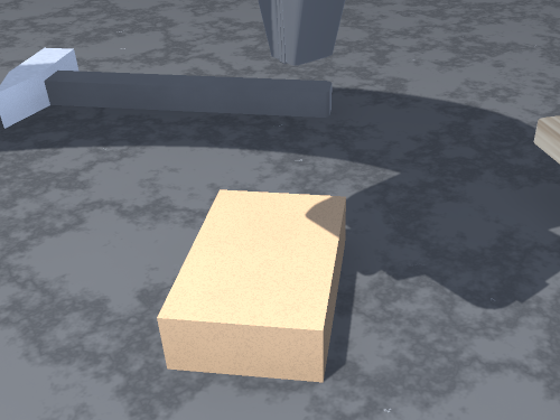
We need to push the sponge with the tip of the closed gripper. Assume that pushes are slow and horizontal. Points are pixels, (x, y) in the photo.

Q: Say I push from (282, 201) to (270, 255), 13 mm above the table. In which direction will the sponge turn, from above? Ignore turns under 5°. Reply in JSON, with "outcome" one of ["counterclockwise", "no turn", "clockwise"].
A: {"outcome": "no turn"}
